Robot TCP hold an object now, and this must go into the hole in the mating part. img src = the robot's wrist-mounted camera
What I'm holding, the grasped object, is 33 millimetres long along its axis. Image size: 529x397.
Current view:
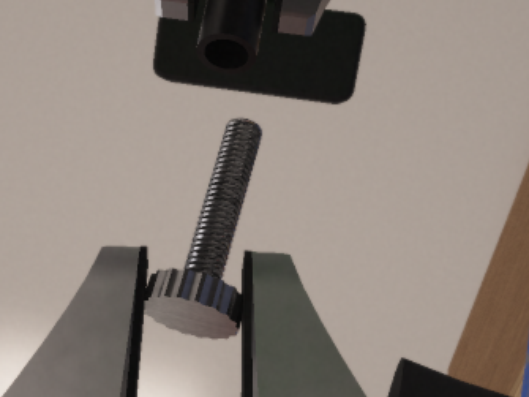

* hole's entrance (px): x=226, y=54
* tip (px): x=244, y=128
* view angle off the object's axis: 56.3°
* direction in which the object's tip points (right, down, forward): [0.27, -0.90, 0.34]
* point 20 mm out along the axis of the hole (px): x=204, y=164
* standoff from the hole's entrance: 10.3 mm
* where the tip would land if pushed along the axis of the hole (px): x=254, y=74
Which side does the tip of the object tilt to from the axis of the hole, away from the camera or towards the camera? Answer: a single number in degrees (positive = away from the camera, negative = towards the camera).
0.2
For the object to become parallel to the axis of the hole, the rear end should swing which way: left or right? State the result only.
right
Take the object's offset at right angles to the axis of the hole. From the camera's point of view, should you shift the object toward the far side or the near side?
The near side
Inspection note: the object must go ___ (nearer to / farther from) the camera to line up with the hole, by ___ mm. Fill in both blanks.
Nearer to, 3.6 mm
